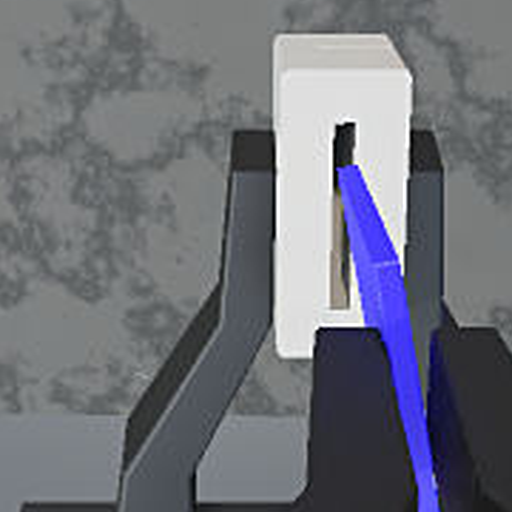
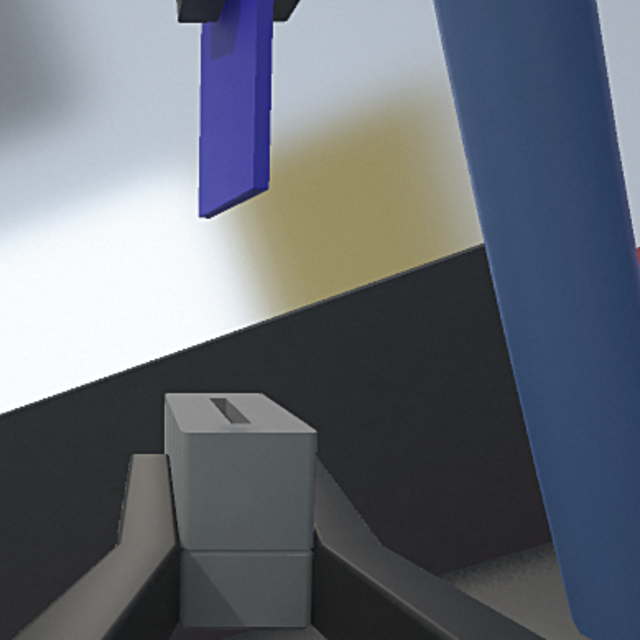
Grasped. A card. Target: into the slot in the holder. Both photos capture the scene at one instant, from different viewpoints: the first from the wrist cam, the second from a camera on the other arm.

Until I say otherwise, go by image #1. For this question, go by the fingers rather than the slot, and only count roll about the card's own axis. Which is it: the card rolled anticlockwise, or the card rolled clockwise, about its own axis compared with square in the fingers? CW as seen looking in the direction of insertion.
Anticlockwise
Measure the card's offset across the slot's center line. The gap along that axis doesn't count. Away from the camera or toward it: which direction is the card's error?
Toward the camera.
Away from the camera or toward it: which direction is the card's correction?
Away from the camera.
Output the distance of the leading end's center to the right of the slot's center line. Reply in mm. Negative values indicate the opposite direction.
1.0
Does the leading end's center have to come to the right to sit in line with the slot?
No
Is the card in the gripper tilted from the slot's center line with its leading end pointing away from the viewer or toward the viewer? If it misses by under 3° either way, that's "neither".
neither
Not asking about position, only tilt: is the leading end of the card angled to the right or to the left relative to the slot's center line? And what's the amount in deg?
1° left
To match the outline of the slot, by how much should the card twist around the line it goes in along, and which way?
Clockwise, 11°.
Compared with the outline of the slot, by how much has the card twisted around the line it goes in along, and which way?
Anticlockwise, 11°.
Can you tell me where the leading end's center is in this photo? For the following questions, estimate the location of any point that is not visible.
(366, 276)
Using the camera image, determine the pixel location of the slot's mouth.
(342, 218)
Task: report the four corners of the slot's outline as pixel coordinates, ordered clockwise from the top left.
(333, 123), (355, 122), (349, 310), (329, 310)
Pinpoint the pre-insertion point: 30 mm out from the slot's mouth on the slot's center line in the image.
(365, 311)
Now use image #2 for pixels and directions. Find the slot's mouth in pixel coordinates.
(228, 409)
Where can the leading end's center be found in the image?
(229, 205)
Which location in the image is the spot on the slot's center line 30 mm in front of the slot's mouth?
(232, 188)
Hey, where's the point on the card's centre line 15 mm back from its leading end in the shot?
(231, 94)
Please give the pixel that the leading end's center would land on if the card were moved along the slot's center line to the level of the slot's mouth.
(226, 406)
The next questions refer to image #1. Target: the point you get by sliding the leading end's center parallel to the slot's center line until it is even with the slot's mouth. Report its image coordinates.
(343, 195)
